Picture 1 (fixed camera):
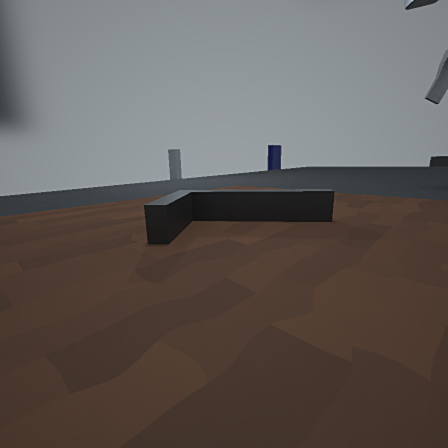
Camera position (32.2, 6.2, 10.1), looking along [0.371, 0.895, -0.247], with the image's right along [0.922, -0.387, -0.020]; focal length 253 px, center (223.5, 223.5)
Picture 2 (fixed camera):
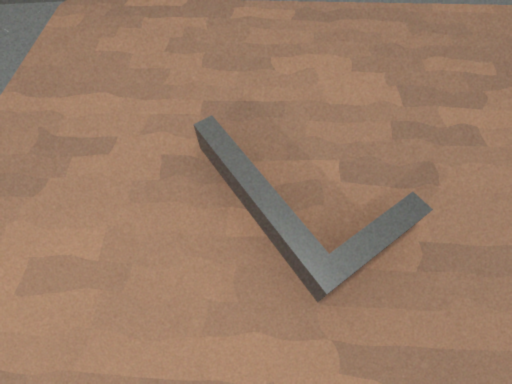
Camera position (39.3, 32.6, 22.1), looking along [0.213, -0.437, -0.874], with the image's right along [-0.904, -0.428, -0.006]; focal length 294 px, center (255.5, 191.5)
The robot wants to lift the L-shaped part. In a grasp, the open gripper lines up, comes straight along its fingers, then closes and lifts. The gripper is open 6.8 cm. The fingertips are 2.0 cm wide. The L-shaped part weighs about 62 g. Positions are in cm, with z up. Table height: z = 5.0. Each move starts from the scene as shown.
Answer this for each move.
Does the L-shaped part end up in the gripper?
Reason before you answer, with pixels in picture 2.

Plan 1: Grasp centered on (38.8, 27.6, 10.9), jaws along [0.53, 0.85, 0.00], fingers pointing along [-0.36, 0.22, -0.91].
Open fingertips: (248, 279) and (381, 192)
Their height above the table: 5.9 cm
Way in: clear.
Between the pads: nothing. They close 3.3 cm short of it.
Answer: No.

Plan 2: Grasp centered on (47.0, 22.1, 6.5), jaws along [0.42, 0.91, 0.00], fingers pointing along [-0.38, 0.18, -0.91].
Open fingertips: (178, 164) and (259, 113)
Their height above the table: 1.5 cm
Way in: clear.
The fingers overlap it by 1.4 cm from their tips.
Width at the pads: 1.6 cm
Once gripped, the pads press on it head-on.
Weight: about 62 g
Center of mass: (295, 212)
The pads can hold that.
Answer: Yes.

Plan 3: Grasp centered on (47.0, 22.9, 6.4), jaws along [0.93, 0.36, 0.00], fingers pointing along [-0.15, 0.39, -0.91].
Open fingertips: (165, 145) and (266, 151)
Their height above the table: 1.4 cm
Way in: clear.
The fingers overlap it by 1.7 cm from their tips.
Width at the pads: 3.2 cm
Once gripped, the pads press on it head-on.
Weight: about 62 g
Center of mass: (295, 212)
The pads can hold that.
Answer: Yes.

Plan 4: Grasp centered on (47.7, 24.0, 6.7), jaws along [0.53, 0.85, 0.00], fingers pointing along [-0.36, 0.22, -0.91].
Open fingertips: (146, 179) and (241, 132)
Their height above the table: 1.7 cm
Way in: clear.
The fingers overlap it by 1.4 cm from their tips.
Width at the pads: 1.8 cm
Once gripped, the pads press on it head-on.
Weight: about 62 g
Center of mass: (295, 212)
The pads can hold that.
Answer: Yes.

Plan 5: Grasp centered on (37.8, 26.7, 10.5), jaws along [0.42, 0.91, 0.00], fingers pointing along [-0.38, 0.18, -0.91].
Open fingertips: (289, 280) and (398, 183)
Their height above the table: 5.5 cm
Way in: clear.
Between the pads: nothing. They close 2.8 cm short of it.
Answer: No.
